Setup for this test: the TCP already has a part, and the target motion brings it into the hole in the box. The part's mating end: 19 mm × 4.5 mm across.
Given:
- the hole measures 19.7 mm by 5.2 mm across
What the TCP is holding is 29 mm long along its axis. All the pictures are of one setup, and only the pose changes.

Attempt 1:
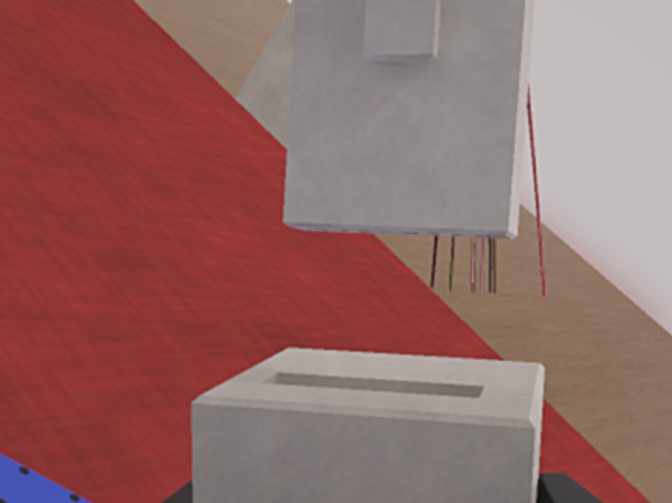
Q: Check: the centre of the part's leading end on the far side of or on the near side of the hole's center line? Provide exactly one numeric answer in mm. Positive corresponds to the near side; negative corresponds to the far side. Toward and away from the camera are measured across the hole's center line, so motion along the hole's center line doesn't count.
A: +4.2
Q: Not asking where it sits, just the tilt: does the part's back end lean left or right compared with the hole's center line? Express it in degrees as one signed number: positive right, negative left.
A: +2
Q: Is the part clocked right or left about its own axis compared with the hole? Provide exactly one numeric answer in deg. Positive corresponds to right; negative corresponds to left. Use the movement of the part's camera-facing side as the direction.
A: -6
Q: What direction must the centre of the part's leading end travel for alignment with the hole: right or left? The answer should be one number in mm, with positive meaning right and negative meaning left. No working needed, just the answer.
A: -1.9
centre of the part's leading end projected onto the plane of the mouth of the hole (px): (394, 395)
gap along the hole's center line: 13.9 mm

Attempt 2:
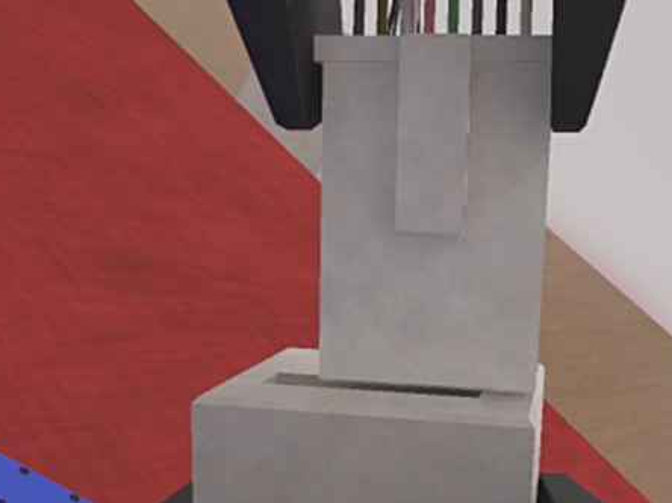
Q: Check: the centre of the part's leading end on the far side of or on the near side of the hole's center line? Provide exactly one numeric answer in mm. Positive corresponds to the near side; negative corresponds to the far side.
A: +0.8
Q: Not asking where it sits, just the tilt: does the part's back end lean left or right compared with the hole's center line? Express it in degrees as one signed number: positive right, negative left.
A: 0
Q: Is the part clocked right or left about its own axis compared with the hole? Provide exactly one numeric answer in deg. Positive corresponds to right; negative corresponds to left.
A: +2
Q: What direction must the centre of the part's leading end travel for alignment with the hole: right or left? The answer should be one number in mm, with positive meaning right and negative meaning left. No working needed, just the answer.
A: -5.0
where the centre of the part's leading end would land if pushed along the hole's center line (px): (428, 388)
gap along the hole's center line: 0.5 mm
